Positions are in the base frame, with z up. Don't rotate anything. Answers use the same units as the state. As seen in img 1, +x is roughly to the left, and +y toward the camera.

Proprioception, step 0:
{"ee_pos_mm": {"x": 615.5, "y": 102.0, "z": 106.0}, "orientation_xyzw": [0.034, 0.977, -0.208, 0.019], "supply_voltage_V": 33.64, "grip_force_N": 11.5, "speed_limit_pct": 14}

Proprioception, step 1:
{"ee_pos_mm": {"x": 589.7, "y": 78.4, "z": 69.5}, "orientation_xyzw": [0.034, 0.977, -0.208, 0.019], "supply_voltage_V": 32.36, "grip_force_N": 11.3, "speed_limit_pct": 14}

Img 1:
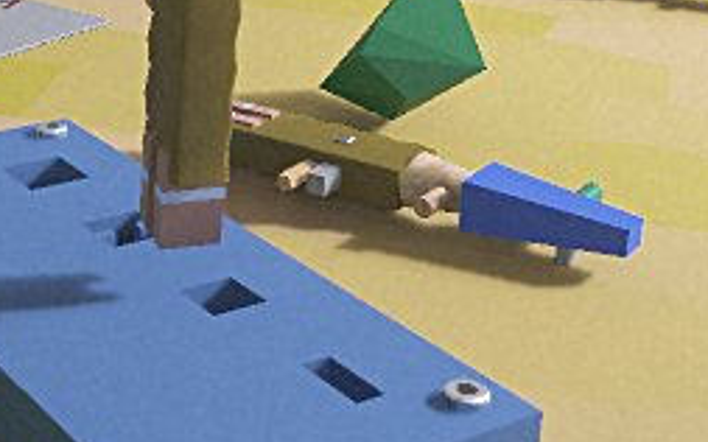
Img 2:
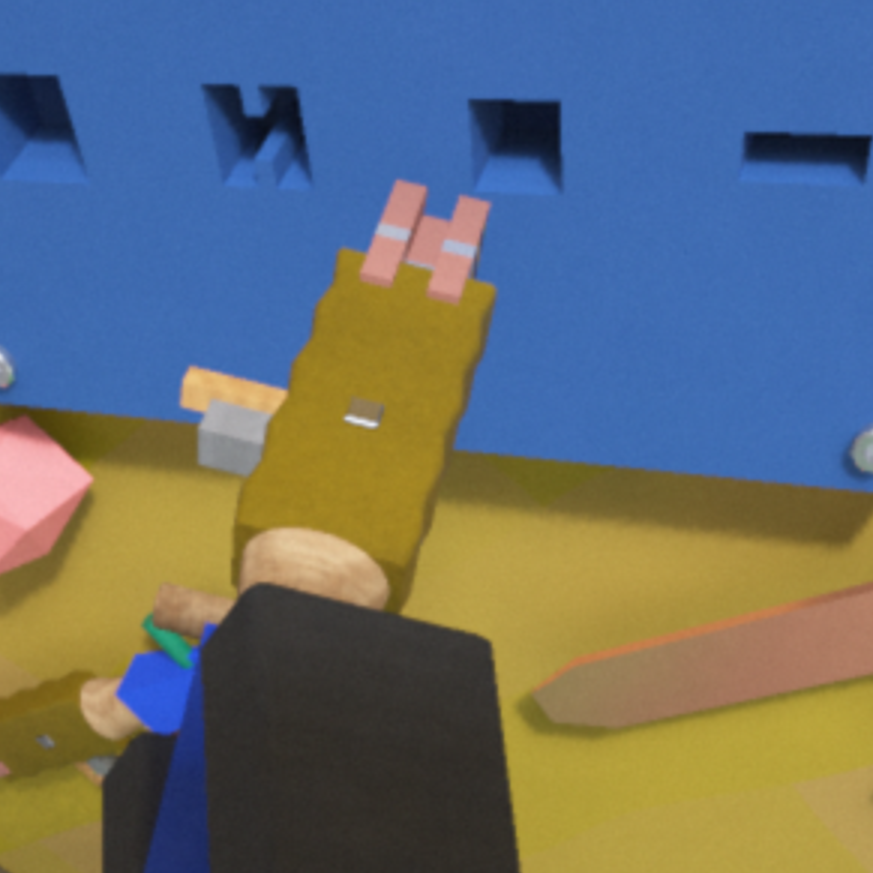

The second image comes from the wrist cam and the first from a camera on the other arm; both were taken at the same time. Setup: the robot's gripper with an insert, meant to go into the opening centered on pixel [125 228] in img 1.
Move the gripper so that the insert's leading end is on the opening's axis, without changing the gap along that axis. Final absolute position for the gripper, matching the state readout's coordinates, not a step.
{"x": 597.1, "y": 61.7, "z": 69.5}
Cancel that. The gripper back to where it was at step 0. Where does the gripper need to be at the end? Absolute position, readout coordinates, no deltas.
{"x": 615.5, "y": 102.0, "z": 106.0}
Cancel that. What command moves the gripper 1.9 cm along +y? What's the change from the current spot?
{"x": 0.0, "y": 19.0, "z": 0.0}
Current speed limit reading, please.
14%
